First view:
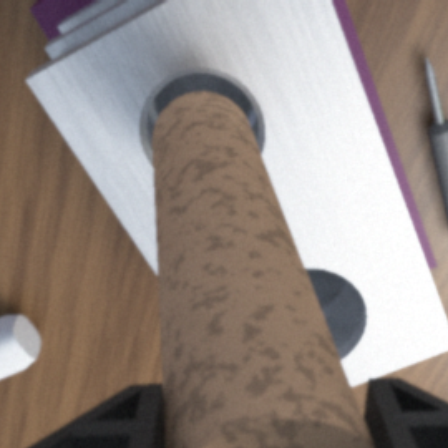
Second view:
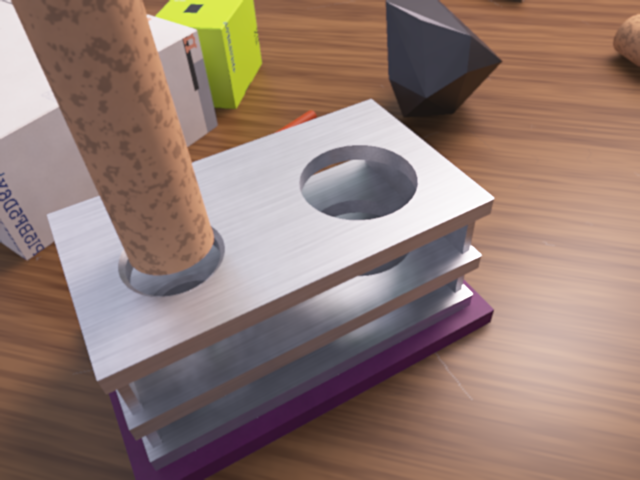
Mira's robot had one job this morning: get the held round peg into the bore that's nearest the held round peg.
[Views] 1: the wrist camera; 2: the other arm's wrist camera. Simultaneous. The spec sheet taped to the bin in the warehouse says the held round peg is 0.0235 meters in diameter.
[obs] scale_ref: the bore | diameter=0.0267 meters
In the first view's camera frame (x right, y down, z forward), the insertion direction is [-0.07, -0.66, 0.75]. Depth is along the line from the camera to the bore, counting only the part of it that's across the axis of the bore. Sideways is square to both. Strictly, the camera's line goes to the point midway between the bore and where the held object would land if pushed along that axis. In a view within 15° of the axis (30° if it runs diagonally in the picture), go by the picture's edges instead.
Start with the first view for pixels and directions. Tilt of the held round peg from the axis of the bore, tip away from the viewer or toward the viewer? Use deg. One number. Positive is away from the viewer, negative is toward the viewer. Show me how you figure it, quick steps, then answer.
If it were straight, the held round peg would be seen about 21° from end-on
It's seen about 19° from end-on
Its rear end leans 21 - 19 = 2° toward the viewer, so its tip points away from the viewer
Final answer: 2
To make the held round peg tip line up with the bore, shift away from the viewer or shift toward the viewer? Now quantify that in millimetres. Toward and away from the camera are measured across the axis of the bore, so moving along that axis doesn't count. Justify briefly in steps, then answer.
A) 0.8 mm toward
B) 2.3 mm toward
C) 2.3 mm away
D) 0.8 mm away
The first view: tip at (203, 144), bore at (203, 134)
The second view: tip at (171, 245), bore at (171, 255)
Let g be the gap along the axis, d the offset away from the first view's camera, and s the offset to the right in the first view
s ≈ 0.0 mm
In the first view it looks 2.2 mm out along the axis: 0.35 g + 0.94 d = 2.2
In the second view it looks 2.8 mm out along the axis: 0.72 g - 0.28 d + 0.63 s = 2.8
Solving: g = 4.2 mm, d = 0.8 mm
Final answer: A
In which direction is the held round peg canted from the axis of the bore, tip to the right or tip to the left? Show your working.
Tip at (203, 144)
50 mm back along its center line: (223, 240)
If it were straight, that would be at (202, 253)
The difference has a component of 20.6 px to the right
At about 5.64 px/mm, that's 20.6 / 5.64 = 3.7 mm
Its rear end leans asin(3.7 / 50) = 4° that way, so its tip points to the left
Final answer: left
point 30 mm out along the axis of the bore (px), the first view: (202, 190)
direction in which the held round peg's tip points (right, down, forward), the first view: [-0.15, -0.62, 0.77]
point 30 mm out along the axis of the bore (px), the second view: (141, 170)
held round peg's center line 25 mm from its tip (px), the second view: (142, 169)
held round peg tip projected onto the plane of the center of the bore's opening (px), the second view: (174, 255)
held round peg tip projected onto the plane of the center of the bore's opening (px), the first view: (203, 138)
